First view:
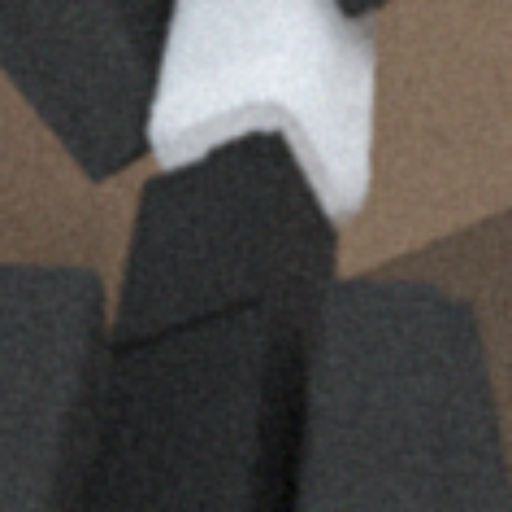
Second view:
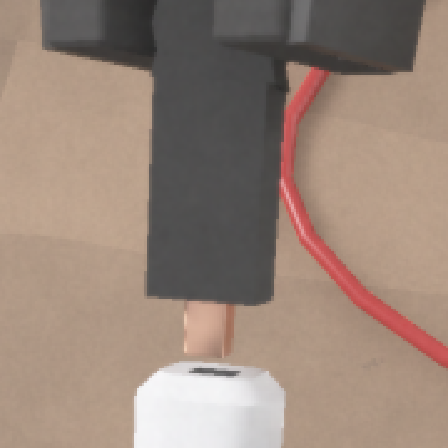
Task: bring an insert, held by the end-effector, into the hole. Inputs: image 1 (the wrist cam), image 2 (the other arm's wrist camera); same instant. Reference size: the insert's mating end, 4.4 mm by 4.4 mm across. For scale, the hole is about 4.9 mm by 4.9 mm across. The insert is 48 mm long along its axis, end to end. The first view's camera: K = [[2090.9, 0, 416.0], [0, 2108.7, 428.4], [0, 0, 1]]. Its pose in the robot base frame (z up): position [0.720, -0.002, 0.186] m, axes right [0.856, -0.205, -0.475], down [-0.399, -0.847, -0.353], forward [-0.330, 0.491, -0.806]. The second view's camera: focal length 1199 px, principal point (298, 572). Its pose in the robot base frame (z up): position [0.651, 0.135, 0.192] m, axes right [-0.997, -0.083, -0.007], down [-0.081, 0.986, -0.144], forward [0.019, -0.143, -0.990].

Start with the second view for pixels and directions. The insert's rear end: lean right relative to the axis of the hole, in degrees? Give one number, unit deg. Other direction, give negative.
0.0
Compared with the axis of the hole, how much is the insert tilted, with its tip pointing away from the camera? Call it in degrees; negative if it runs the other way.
0.0
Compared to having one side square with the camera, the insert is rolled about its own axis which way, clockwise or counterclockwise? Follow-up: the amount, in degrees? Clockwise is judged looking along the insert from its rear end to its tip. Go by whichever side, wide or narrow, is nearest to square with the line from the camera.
Unclear from this view: somewhere between 17.0° clockwise and 11.0° counterclockwise. I'd look again from closer, or from another side.
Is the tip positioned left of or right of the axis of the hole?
Left
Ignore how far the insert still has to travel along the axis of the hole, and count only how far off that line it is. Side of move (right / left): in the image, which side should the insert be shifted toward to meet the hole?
Right
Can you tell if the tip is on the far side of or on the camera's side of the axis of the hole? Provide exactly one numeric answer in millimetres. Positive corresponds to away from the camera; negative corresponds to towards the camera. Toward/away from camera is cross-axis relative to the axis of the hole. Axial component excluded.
-0.7
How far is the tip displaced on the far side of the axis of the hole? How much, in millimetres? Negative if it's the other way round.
-0.7
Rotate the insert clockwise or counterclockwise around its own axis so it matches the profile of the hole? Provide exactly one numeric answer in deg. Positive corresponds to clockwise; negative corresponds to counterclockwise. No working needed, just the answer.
0.0
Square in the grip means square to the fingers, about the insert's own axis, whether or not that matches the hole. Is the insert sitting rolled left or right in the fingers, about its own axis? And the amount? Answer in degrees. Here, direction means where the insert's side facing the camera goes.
Right, 26.2°
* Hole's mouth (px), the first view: (247, 165)
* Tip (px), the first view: (247, 165)
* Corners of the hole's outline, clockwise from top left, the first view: (204, 150), (261, 128), (289, 179), (233, 201)
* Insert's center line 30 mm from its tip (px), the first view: (212, 411)
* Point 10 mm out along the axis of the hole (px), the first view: (236, 237)
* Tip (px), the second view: (208, 354)
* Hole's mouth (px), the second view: (215, 372)
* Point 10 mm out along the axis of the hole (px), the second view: (220, 275)
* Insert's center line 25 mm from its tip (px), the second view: (221, 101)
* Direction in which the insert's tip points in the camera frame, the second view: [-0.07, 0.96, 0.28]
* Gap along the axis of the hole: 1.9 mm
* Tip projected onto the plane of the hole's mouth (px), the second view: (207, 372)
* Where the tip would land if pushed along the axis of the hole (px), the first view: (249, 152)
